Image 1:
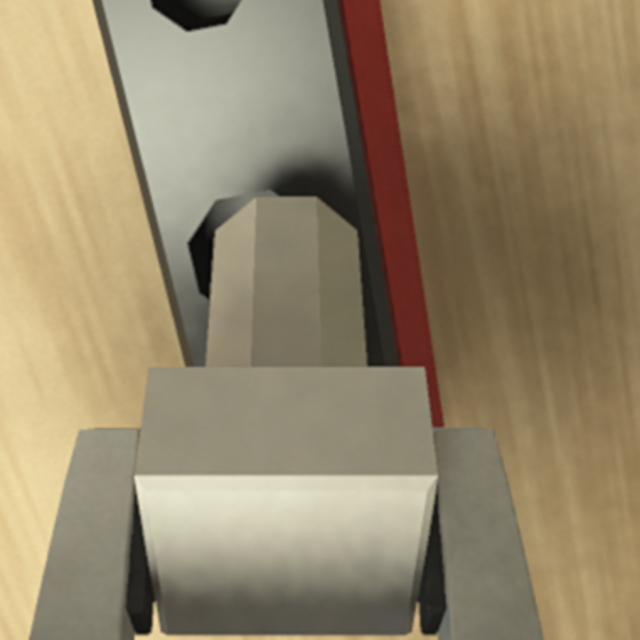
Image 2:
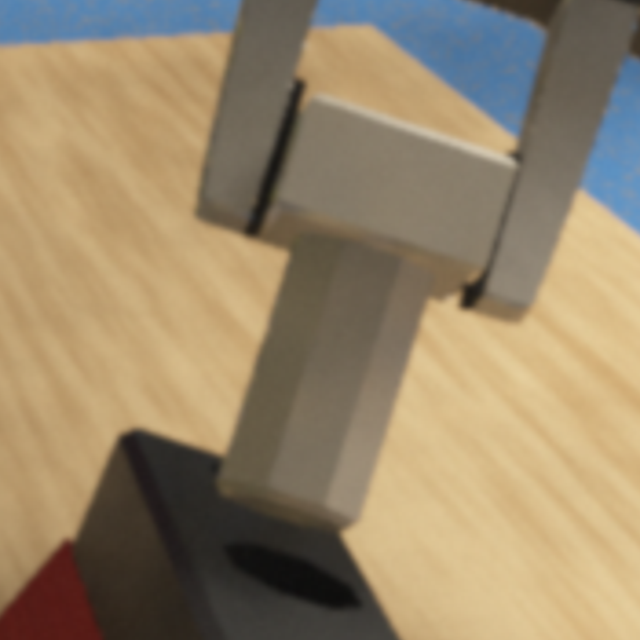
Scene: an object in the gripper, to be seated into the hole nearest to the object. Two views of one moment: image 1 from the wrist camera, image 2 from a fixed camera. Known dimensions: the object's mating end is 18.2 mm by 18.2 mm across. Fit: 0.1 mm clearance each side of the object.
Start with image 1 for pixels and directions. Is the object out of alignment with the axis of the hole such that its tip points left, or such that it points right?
Left
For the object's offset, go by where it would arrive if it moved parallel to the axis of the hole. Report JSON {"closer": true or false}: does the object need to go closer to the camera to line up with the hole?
{"closer": false}
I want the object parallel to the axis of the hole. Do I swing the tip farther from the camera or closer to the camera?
Farther
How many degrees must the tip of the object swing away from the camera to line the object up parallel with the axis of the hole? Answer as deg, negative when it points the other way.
21
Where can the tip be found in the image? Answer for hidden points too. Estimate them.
[286, 247]
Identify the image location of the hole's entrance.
[256, 257]
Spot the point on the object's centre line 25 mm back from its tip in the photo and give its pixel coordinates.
[286, 385]
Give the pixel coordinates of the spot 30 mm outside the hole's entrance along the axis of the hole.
[234, 339]
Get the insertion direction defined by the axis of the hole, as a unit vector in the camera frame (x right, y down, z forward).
[0.06, -0.41, 0.91]
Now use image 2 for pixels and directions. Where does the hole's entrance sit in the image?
[293, 576]
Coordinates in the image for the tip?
[284, 512]
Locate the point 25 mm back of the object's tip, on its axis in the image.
[342, 326]
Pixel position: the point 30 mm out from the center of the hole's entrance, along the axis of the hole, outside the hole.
[382, 365]
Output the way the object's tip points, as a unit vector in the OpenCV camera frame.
[-0.28, 0.93, -0.22]
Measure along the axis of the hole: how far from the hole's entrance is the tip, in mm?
8.7 mm
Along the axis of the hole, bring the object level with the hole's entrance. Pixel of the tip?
[258, 573]
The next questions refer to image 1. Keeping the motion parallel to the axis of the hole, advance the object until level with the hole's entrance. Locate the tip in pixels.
[289, 228]
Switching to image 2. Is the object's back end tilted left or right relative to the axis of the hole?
Left
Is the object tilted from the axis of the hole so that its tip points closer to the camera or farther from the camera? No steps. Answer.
Closer
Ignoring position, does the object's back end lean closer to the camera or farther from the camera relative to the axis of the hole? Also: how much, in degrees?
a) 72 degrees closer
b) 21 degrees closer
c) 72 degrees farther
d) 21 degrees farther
d
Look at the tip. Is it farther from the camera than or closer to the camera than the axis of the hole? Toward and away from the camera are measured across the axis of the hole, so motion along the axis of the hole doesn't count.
Closer
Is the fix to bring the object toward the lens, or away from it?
Away from the lens, 4.9 mm.
